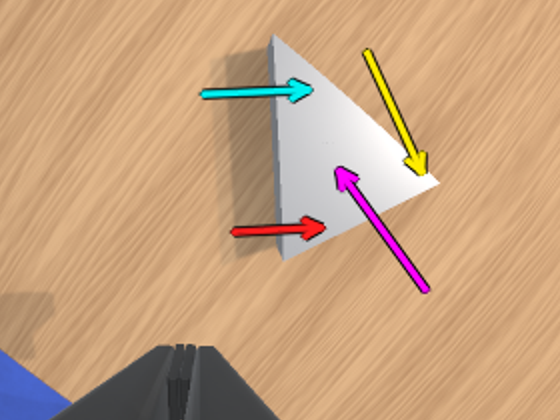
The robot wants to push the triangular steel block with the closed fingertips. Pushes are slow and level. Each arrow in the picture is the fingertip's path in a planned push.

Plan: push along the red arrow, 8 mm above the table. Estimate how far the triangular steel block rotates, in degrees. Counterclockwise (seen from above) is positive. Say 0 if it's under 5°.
36
